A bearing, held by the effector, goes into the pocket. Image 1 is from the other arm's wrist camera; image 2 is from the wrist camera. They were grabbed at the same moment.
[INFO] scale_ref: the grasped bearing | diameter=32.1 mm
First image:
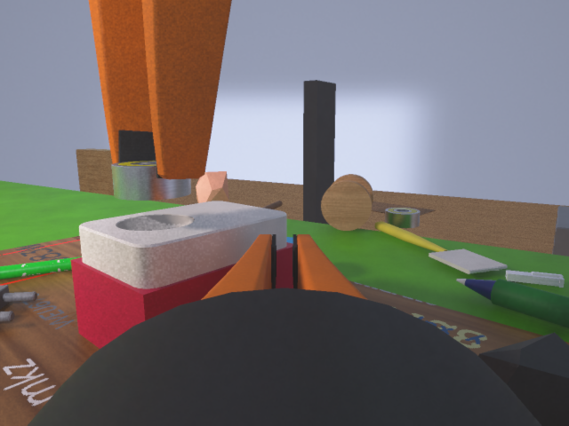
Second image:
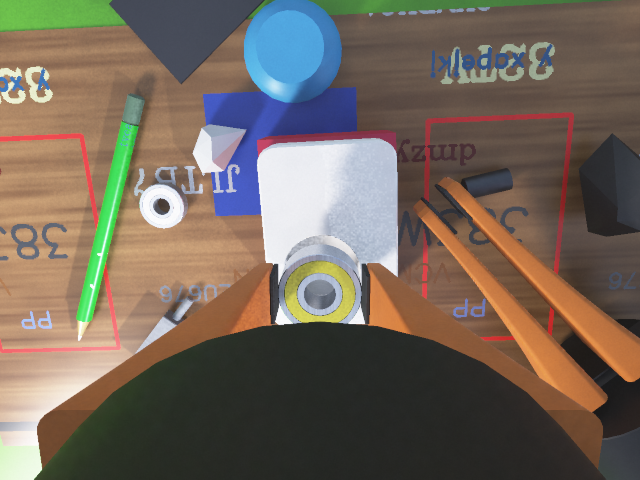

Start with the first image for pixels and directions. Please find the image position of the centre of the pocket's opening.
(156, 221)
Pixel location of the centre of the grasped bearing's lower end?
(153, 194)
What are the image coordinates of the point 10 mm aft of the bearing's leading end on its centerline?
(152, 171)
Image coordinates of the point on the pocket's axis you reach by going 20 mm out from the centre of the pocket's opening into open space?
(153, 176)
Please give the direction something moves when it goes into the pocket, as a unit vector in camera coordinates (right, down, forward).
[0.00, 0.98, 0.20]
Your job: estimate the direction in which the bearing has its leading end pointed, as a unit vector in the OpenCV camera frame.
[0.00, 0.98, 0.20]
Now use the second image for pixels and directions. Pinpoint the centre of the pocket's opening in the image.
(321, 271)
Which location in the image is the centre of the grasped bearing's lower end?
(320, 282)
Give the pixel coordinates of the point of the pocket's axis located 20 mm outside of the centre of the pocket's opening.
(320, 288)
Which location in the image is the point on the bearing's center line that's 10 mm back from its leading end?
(320, 291)
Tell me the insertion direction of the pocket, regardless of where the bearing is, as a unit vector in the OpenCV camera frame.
[0.03, -0.27, 0.96]
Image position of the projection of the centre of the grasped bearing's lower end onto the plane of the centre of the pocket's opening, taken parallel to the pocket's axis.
(321, 271)
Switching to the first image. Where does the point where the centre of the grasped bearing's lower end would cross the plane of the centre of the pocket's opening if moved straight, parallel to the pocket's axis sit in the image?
(155, 221)
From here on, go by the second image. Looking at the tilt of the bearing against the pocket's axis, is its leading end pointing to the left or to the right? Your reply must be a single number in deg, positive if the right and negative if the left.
0
